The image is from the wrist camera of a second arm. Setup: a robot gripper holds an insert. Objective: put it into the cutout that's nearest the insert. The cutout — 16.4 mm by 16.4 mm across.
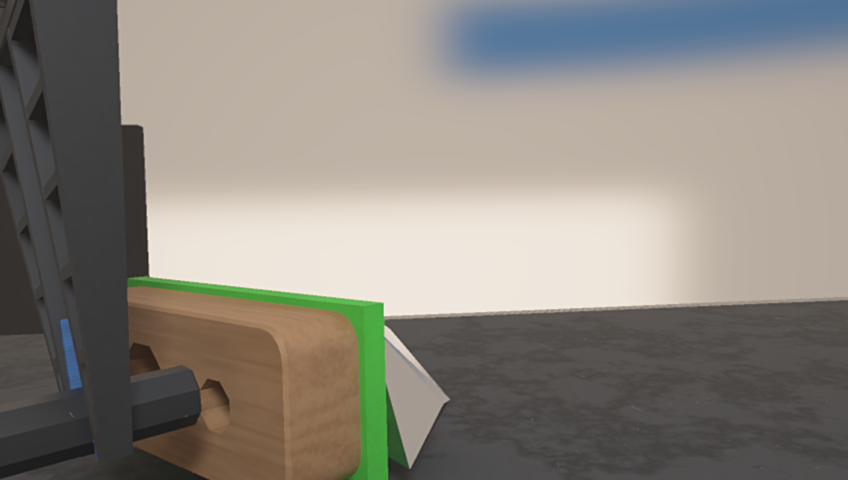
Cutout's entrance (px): (214, 406)
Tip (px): (190, 394)
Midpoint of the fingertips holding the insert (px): (103, 455)
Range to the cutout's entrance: 22.5 cm
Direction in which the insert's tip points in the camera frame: [0.77, -0.10, 0.63]
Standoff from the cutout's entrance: 12.5 mm
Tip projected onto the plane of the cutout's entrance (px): (228, 384)
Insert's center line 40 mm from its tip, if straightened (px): (40, 431)
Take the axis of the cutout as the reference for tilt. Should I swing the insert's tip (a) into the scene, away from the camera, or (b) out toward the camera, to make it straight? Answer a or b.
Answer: a
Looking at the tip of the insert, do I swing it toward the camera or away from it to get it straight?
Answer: Away
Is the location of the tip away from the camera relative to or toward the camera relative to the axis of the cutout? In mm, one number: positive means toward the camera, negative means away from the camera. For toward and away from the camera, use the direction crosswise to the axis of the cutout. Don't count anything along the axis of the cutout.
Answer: 10.2
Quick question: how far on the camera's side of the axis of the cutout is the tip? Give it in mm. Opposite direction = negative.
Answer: 10.2
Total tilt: 11°
